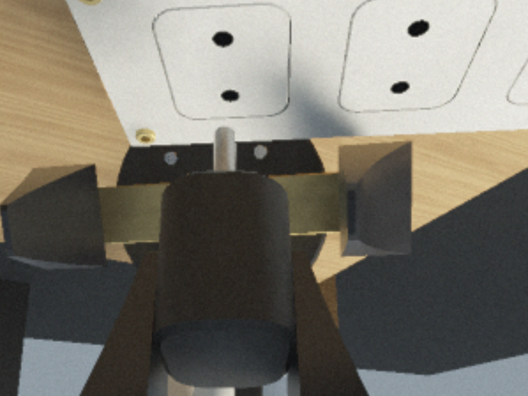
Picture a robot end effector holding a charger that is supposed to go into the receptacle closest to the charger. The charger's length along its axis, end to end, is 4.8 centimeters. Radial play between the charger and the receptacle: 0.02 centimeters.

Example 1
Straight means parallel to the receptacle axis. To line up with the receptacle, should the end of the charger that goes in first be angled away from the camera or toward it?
toward

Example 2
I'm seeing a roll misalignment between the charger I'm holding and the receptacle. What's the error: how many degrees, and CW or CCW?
4° CW

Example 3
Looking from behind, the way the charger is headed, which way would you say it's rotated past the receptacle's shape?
Clockwise.
